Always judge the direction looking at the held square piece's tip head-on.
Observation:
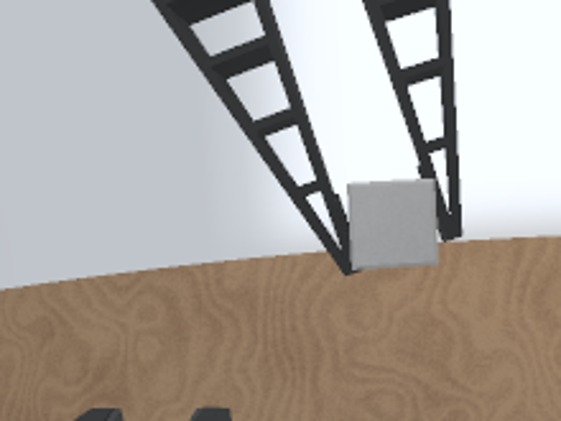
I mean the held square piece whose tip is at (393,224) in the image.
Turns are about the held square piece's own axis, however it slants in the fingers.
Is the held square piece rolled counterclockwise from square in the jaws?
no
